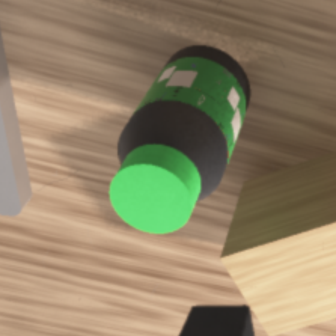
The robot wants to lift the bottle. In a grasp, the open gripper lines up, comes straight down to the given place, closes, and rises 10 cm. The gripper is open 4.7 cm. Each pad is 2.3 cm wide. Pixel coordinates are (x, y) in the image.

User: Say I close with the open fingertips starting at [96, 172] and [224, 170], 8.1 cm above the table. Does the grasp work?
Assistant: Yes
